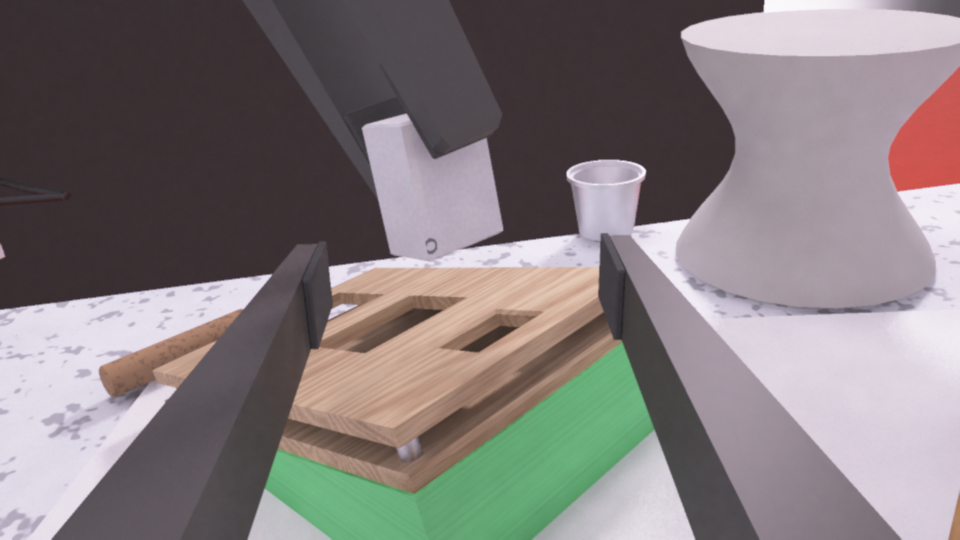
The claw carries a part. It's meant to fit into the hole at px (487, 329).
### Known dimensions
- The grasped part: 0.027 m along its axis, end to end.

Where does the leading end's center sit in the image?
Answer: [447, 244]

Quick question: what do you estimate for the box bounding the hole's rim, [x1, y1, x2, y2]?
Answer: [434, 310, 539, 350]

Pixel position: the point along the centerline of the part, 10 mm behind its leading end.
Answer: [438, 198]

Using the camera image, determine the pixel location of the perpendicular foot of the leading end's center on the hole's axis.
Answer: [457, 220]

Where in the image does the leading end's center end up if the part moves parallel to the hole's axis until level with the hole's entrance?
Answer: [482, 366]

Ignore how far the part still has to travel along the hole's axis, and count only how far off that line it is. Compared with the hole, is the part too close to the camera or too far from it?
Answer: Too close

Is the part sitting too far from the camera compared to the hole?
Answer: No

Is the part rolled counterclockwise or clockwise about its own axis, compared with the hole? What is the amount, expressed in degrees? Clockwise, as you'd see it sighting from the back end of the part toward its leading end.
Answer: 5 degrees clockwise

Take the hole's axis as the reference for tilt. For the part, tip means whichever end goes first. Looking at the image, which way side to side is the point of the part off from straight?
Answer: Left

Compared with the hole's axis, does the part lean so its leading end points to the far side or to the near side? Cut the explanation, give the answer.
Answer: far side

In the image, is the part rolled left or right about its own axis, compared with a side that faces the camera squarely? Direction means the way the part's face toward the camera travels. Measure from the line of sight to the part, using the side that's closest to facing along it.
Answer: right

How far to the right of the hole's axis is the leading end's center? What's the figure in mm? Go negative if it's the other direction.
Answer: -3.4
